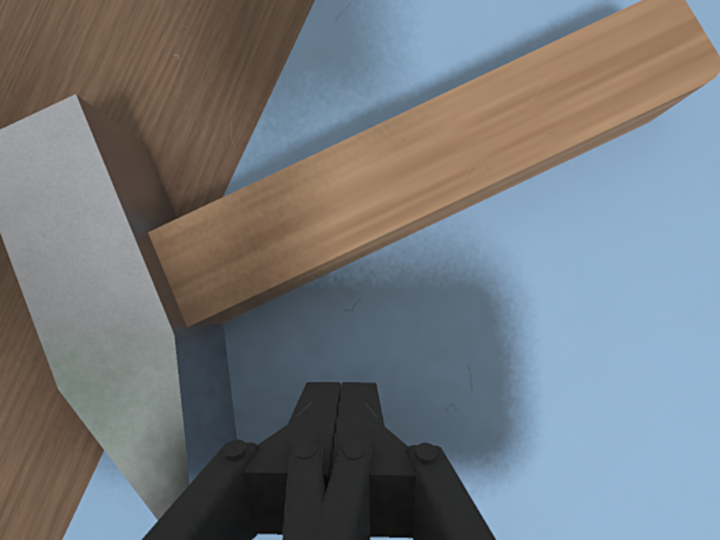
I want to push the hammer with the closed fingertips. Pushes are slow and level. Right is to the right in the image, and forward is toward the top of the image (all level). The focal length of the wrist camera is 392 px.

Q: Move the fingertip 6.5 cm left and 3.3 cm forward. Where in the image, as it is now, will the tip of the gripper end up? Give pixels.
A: [126, 292]

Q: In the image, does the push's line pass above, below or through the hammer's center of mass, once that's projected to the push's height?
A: Below it

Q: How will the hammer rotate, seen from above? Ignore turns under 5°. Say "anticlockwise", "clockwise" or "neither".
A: clockwise
